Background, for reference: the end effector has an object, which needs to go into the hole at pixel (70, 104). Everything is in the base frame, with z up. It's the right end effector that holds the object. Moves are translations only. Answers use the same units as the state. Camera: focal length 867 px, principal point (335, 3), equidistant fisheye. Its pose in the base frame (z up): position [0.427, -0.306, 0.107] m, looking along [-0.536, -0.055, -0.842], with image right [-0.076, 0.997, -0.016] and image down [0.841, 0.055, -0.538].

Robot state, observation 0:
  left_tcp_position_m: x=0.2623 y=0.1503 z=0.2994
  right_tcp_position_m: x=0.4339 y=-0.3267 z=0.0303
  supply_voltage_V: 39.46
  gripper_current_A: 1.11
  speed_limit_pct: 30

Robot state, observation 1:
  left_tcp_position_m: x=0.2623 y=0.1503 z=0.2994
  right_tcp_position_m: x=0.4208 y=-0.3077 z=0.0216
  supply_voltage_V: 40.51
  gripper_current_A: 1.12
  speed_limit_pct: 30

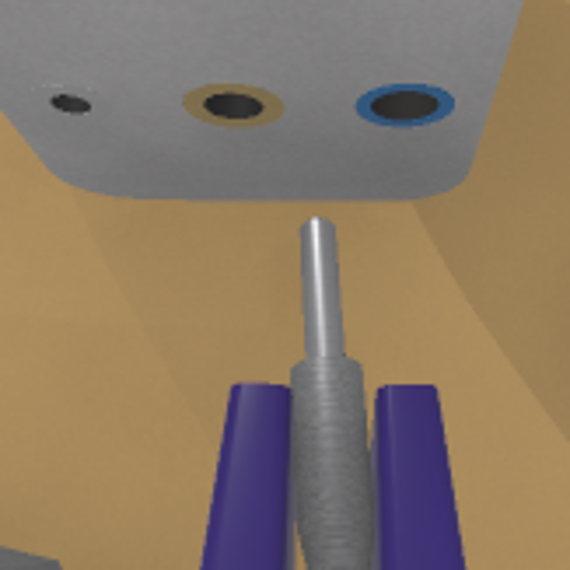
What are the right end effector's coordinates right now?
x=0.4208 y=-0.3077 z=0.0216
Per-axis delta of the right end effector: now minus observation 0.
x=-0.0131 y=0.0190 z=-0.0087
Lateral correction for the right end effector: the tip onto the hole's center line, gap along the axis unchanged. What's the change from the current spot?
x=0.0018 y=-0.0245 z=0.0159
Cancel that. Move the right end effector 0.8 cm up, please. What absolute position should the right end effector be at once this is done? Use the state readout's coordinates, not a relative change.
x=0.4208 y=-0.3077 z=0.0296
